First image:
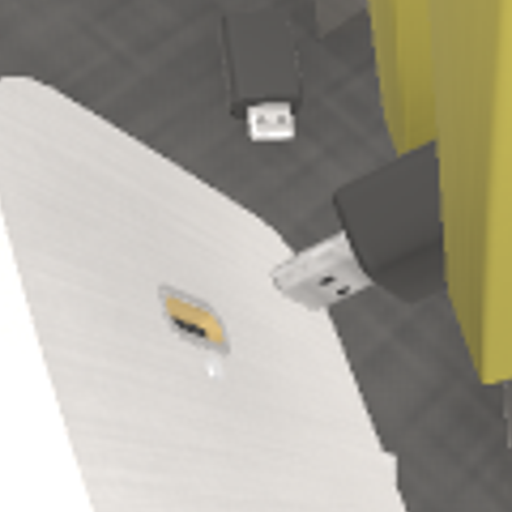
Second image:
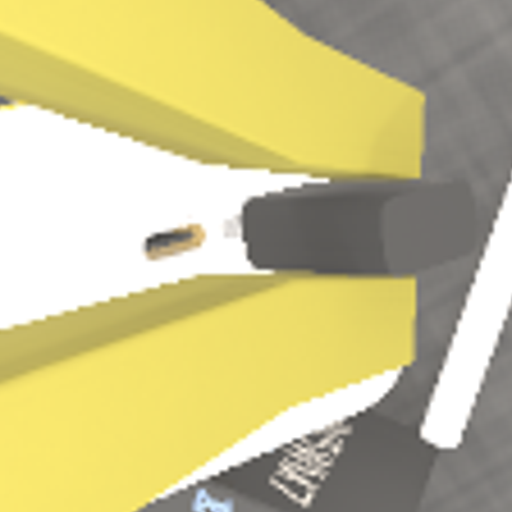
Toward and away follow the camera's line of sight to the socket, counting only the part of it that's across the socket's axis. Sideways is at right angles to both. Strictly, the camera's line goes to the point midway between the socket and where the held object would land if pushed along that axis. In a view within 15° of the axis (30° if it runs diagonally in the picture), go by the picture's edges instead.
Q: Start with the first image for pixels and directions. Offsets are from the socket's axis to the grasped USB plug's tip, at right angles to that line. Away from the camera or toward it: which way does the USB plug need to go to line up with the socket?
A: toward
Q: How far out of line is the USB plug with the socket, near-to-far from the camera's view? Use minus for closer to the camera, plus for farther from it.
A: +6.0 mm
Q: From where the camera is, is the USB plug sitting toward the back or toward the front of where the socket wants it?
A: back
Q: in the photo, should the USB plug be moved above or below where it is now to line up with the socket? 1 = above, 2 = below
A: 1
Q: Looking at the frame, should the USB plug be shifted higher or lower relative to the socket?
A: Higher
